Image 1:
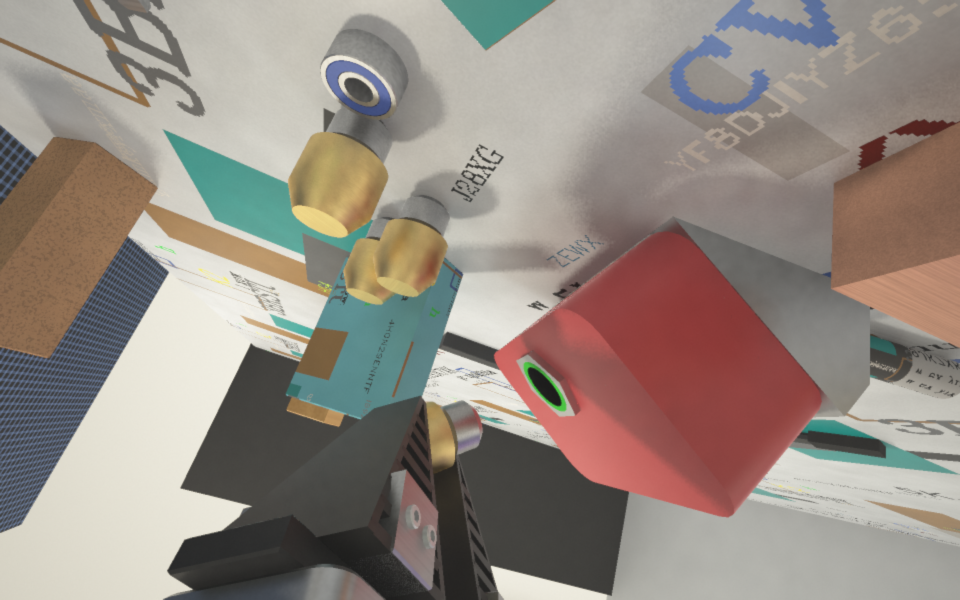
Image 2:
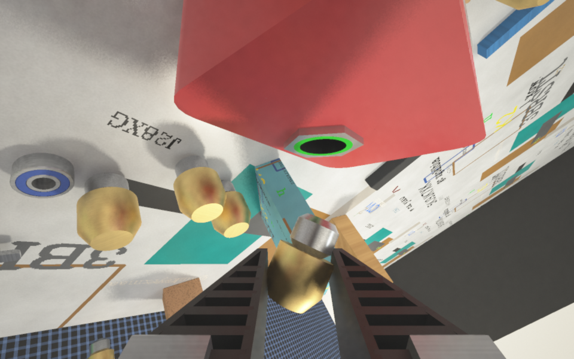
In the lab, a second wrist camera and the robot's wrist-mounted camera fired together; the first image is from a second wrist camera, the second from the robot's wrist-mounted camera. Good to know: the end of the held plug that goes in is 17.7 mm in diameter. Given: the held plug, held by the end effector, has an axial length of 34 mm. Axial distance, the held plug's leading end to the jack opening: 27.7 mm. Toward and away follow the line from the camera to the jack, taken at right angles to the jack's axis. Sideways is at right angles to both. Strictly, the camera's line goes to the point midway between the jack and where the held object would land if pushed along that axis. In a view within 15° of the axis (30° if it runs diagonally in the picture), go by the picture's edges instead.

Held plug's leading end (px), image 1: (473, 421)
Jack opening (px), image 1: (544, 386)
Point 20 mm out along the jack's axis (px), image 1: (503, 421)
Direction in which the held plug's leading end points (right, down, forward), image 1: [0.86, -0.18, 0.49]
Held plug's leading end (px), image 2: (321, 219)
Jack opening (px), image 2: (322, 147)
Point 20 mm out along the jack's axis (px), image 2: (324, 197)
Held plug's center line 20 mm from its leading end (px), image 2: (301, 266)
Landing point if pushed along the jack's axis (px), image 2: (319, 153)
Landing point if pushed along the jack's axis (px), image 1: (528, 375)

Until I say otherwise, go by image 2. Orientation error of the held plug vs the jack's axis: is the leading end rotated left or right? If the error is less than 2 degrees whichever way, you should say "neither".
Right

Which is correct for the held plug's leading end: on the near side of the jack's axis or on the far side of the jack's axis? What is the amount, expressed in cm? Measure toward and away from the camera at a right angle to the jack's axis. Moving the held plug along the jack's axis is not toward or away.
Far side, 0.9 cm

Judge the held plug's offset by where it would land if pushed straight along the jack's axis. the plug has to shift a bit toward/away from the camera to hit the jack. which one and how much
toward, 9 mm

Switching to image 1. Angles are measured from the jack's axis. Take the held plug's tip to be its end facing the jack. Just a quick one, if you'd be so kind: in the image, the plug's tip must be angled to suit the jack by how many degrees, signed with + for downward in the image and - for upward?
-17.4°

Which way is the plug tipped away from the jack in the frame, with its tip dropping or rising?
dropping

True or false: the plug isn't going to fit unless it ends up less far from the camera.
True

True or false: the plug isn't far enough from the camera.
False
